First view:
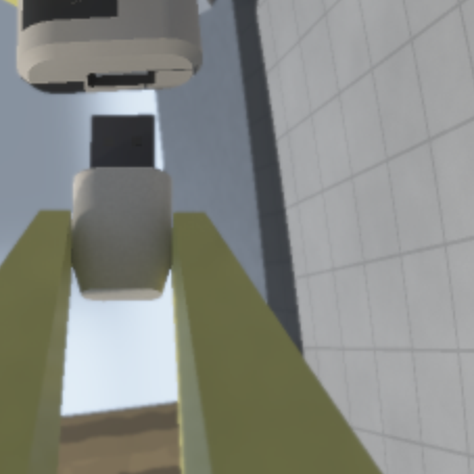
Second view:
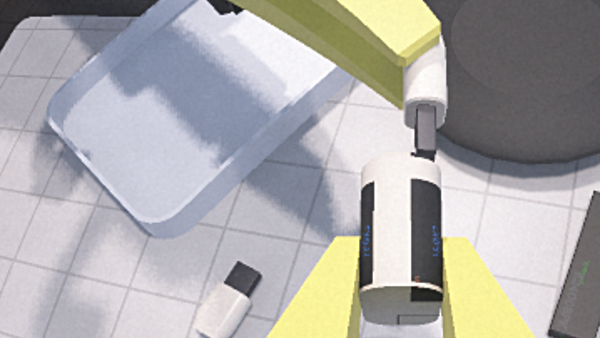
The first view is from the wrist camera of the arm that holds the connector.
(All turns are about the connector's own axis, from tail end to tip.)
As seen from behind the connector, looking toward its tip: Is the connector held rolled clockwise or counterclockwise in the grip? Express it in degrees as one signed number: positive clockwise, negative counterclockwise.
-3.0
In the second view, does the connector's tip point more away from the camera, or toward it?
Toward
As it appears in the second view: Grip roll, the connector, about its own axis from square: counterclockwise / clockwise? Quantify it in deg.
Clockwise, 3.0 degrees
